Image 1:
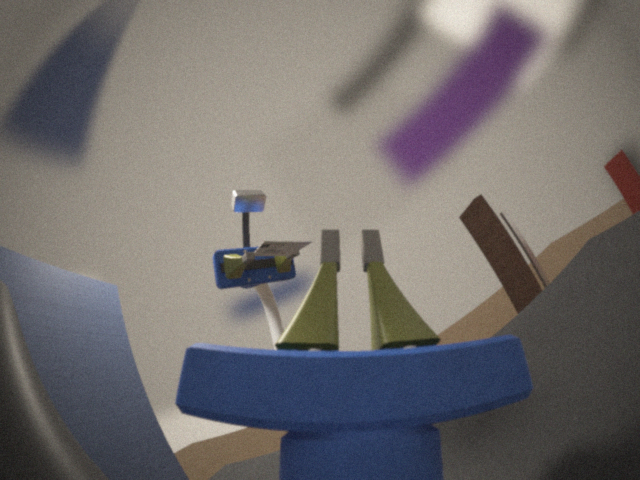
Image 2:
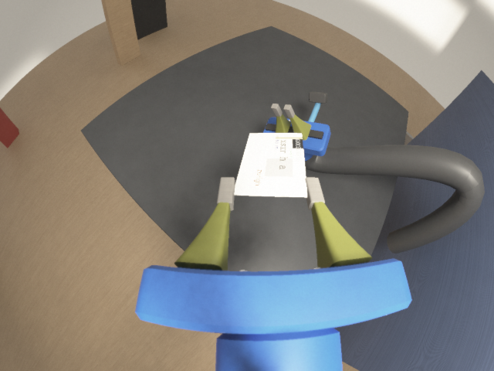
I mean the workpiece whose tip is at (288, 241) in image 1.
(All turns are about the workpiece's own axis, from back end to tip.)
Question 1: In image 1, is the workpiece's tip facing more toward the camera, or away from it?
Toward
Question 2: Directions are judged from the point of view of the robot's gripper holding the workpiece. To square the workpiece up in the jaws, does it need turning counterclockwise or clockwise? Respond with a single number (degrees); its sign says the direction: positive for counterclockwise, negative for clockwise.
-6
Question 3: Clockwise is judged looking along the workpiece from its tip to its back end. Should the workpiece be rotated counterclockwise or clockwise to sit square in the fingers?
Counterclockwise
